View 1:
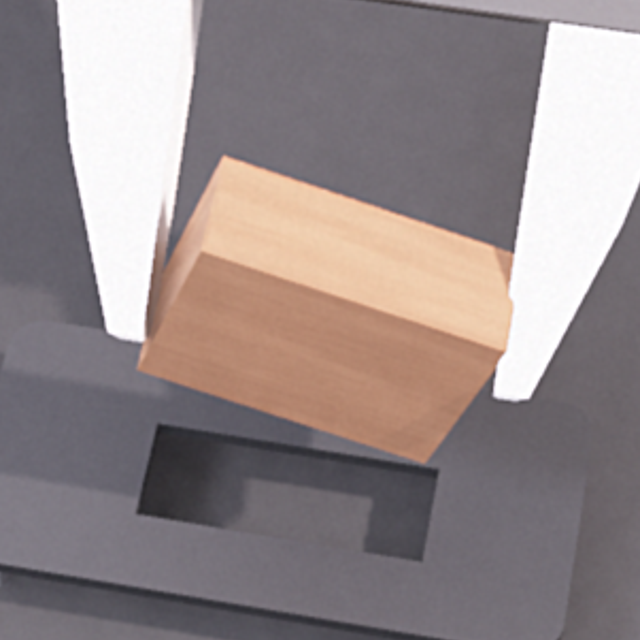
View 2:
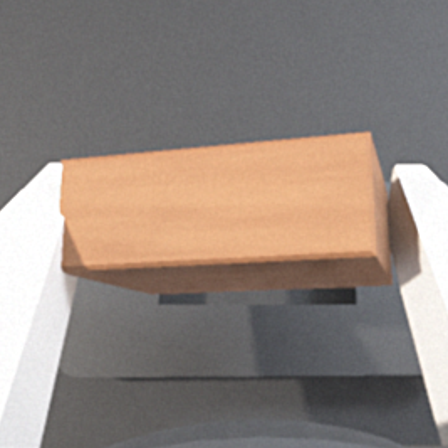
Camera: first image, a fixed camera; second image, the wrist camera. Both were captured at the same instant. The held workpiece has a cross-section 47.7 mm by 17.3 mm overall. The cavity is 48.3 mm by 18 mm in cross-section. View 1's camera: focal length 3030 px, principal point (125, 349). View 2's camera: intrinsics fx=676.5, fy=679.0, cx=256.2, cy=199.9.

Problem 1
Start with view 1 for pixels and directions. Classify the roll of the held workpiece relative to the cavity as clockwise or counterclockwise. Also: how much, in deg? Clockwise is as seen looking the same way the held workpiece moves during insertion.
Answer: 0°
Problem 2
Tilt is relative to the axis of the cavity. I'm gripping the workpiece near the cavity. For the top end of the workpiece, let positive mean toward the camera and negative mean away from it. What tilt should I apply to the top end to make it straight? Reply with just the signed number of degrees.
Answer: -2
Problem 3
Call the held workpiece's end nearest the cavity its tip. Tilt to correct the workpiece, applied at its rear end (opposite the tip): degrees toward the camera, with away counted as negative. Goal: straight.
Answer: -2°
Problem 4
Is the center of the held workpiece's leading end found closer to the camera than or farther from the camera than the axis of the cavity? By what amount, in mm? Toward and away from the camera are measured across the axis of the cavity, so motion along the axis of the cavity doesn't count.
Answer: 1.1 mm farther
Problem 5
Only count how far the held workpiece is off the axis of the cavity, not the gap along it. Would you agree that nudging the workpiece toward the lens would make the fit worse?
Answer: No
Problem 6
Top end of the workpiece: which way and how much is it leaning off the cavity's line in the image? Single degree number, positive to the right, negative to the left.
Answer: 17°
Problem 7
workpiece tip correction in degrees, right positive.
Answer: 17
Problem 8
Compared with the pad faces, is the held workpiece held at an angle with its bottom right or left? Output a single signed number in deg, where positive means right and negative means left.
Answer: -17
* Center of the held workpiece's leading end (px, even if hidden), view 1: (290, 372)
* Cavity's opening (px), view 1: (287, 491)
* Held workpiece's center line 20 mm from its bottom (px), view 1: (329, 310)
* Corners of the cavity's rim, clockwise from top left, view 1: (157, 423), (439, 468), (422, 562), (135, 514)
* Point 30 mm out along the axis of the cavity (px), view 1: (288, 397)
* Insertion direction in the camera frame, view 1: [0.04, 0.54, 0.84]
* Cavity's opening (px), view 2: (258, 268)
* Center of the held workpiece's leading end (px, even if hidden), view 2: (266, 246)
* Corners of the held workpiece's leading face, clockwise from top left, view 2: (157, 213), (384, 197), (389, 282), (155, 291)
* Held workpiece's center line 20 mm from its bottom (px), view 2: (238, 226)
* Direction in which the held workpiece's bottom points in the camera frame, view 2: [0.25, 0.22, 0.94]
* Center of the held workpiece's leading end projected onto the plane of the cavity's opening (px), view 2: (257, 272)
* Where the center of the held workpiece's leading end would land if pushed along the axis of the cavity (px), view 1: (289, 485)
